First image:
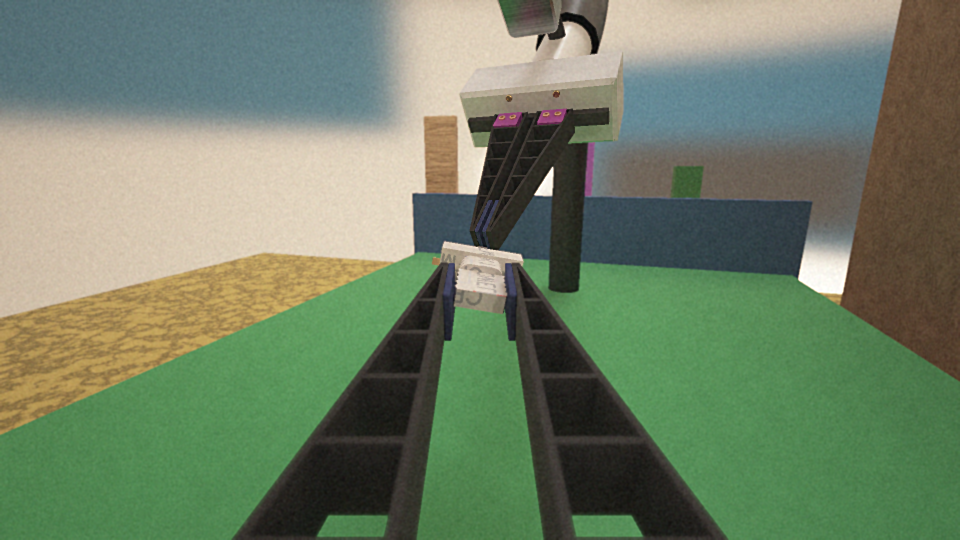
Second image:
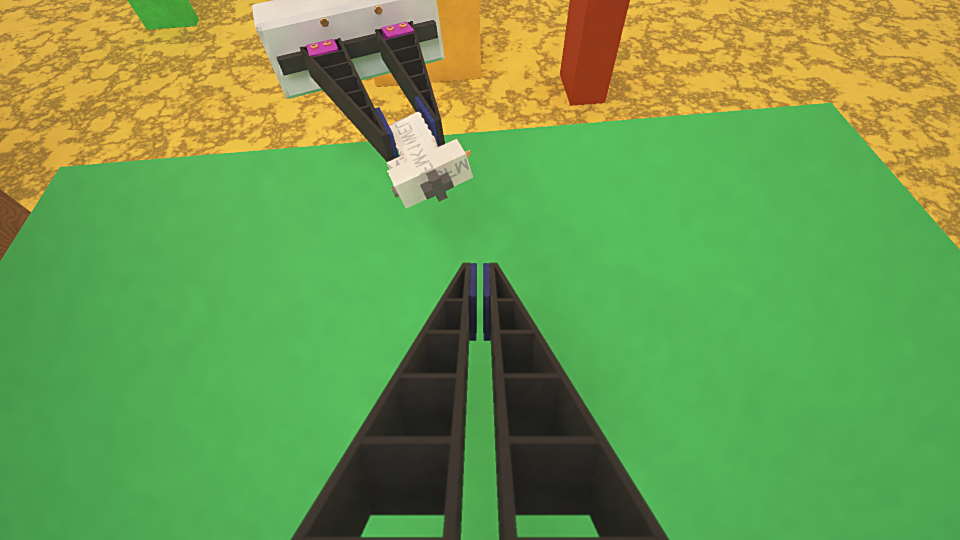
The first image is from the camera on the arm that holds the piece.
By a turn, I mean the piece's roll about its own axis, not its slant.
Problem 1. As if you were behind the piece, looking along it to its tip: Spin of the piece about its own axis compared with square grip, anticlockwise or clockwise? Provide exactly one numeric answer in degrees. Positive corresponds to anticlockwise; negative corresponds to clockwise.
-10
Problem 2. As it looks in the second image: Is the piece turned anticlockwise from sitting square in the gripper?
yes
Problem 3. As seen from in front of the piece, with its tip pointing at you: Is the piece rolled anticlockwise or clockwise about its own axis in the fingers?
anticlockwise
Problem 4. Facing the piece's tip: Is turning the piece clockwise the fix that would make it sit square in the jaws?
yes
